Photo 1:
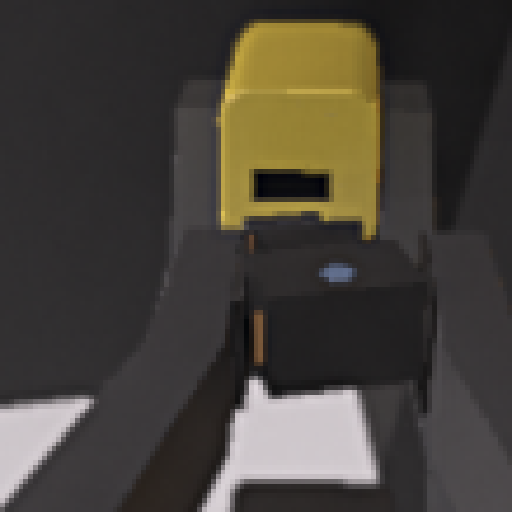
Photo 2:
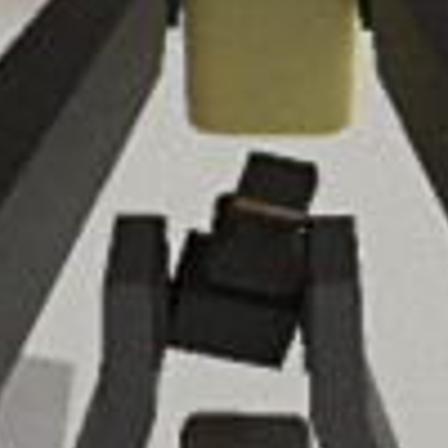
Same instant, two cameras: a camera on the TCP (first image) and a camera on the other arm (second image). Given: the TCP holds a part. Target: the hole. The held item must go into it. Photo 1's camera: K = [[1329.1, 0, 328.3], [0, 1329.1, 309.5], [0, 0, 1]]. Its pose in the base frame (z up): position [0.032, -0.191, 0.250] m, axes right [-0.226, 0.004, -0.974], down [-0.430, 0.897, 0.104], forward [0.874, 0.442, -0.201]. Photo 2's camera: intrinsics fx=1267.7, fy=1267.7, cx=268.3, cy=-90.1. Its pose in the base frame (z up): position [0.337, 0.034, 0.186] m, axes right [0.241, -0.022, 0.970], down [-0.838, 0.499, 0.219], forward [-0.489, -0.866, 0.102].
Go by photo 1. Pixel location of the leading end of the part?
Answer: x=279, y=227

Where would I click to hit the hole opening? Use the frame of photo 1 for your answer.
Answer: x=290, y=186

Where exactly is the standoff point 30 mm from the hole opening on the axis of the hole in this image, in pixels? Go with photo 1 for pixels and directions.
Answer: x=282, y=266

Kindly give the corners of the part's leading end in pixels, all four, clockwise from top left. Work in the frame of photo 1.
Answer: x=243, y=217, x=316, y=211, x=315, y=236, x=243, y=243

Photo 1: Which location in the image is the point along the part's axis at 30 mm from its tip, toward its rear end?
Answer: x=332, y=315

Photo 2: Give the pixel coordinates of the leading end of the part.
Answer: x=284, y=165

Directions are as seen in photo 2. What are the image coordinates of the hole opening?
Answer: x=278, y=92

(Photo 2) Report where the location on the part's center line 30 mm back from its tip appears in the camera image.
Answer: x=235, y=297

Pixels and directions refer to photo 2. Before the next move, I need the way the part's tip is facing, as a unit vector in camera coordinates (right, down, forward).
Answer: [0.27, -0.83, -0.49]

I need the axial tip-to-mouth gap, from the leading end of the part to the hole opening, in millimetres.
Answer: 12.9 mm

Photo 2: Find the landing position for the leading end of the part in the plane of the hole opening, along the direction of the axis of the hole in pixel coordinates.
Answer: x=285, y=98

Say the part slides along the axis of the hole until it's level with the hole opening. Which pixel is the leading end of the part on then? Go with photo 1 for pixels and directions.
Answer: x=283, y=195

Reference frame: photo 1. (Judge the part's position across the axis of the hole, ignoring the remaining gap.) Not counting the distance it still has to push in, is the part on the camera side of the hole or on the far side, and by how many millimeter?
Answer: On the far side, 1.6 mm.

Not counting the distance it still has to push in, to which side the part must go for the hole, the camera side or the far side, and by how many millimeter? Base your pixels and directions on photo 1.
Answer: To the camera side, 1.6 mm.

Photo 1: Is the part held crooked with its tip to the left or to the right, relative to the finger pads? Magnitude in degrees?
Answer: Left, 15 deg

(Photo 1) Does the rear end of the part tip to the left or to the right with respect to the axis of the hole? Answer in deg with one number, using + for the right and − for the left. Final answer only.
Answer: 15
